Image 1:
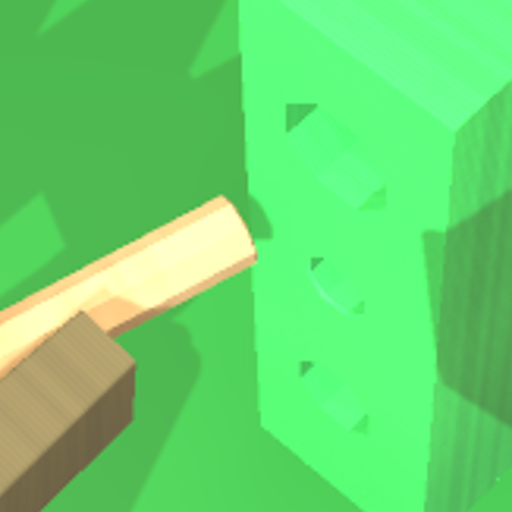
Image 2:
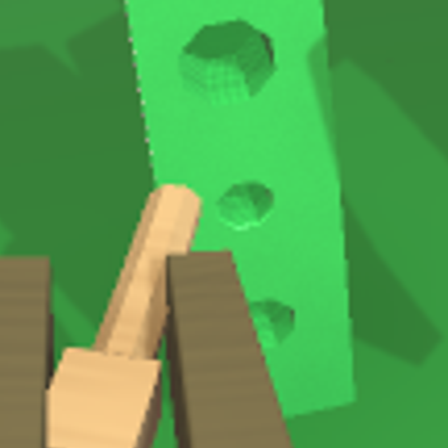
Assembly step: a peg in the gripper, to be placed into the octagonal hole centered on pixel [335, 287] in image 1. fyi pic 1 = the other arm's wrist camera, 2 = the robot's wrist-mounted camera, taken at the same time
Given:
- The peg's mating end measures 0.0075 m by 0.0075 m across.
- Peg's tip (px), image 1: (241, 227)
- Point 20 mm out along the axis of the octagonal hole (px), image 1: (206, 408)
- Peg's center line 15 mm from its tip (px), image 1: (117, 293)
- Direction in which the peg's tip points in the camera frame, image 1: [0.87, -0.47, 0.13]
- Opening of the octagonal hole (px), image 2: (245, 205)
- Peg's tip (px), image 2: (176, 202)
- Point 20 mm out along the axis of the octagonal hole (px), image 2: (268, 283)
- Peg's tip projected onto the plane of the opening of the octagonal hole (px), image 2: (173, 189)
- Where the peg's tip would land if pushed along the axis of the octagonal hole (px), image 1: (265, 206)

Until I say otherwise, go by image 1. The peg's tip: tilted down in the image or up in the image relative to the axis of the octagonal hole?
Down

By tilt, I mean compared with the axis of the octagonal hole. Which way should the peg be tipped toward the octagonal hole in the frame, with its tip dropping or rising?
rising

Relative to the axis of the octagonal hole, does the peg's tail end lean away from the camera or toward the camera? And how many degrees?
12° away

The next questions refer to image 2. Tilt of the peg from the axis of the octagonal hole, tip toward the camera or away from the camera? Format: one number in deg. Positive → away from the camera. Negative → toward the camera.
-4

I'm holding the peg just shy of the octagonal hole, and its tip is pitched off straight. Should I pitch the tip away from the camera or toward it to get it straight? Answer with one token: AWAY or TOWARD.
AWAY
